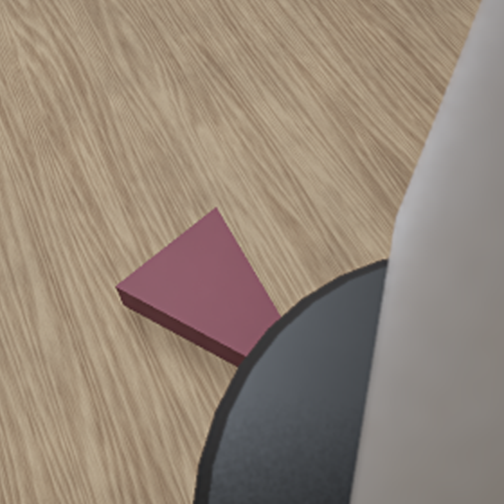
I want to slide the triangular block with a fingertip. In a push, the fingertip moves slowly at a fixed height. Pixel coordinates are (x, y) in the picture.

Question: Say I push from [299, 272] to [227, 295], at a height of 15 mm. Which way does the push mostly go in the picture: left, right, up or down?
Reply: left

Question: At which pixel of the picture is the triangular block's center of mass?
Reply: [217, 302]

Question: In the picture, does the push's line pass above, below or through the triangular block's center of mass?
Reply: Through it

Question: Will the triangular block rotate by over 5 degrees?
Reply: No
